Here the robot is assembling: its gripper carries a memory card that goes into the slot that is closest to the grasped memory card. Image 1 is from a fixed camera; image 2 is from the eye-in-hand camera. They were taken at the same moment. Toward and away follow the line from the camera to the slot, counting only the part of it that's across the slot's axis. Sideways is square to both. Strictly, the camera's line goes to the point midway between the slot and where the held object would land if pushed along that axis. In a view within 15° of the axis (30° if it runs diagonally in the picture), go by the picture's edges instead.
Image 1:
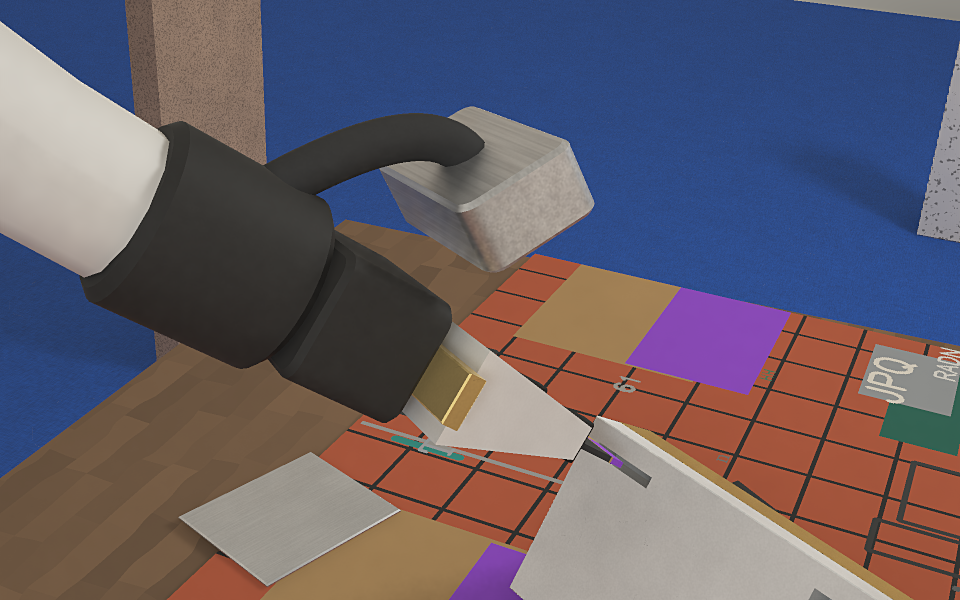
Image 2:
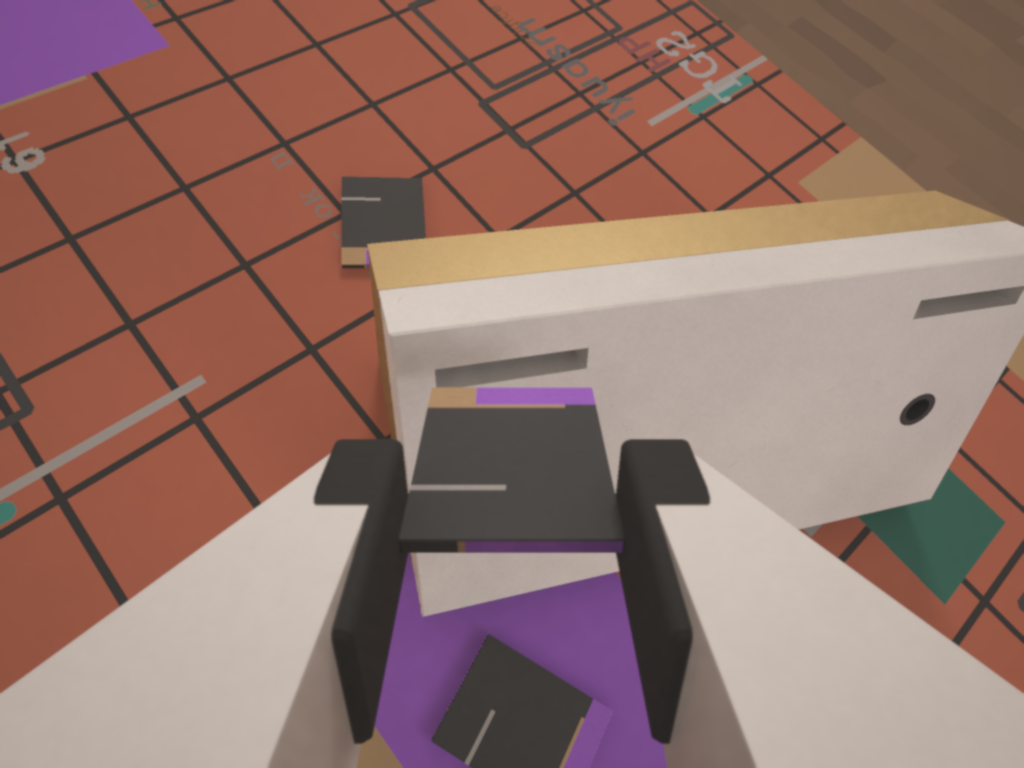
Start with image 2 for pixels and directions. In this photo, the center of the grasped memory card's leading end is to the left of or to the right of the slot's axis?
left
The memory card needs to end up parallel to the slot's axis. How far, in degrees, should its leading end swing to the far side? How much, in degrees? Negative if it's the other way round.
-11
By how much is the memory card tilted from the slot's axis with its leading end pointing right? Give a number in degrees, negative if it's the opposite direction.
13
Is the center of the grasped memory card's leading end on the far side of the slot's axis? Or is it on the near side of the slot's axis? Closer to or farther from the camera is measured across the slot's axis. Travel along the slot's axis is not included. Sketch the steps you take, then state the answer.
Image 2: leading end at (512, 392), slot at (513, 369)
Image 1: leading end at (604, 451), slot at (622, 464)
Let g be the gap along the axis, d the offset away from image 2's camera, and s the offset to the right in image 2
s ≈ -1.9 mm
In image 2 it looks 3.1 mm out along the axis: 0.61 g + 0.8 d + 0.01 s = 3.1
In image 1 it looks -2.9 mm across the axis (down is positive): 1.0 d - 0.09 s = -2.9
Solving: g = 9.1 mm, d = -3.1 mm
=> near side
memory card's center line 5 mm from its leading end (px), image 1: (593, 446)
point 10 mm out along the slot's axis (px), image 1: (605, 460)
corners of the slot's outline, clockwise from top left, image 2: (434, 369), (588, 347), (586, 368), (436, 391)
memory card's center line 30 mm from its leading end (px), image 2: (512, 534)
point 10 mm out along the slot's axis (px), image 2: (531, 404)
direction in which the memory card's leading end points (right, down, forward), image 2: [0.00, -0.50, 0.86]
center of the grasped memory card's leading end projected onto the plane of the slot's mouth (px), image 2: (496, 360)
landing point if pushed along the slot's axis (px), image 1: (619, 455)
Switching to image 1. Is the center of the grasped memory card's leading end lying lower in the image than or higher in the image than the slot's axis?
higher
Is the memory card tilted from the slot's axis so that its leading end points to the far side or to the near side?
near side
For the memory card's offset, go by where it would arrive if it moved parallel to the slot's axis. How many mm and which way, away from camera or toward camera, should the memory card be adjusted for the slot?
2.2 mm toward the camera.
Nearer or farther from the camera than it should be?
farther
